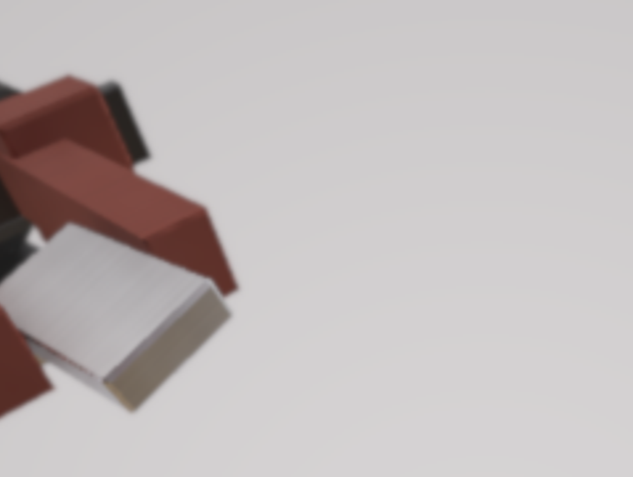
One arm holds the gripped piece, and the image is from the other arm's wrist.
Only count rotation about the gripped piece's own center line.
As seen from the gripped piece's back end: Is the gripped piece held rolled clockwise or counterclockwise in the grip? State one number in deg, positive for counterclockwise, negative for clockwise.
-12
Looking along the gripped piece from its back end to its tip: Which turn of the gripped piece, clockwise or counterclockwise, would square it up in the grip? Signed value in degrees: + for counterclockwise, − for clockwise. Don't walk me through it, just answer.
+12
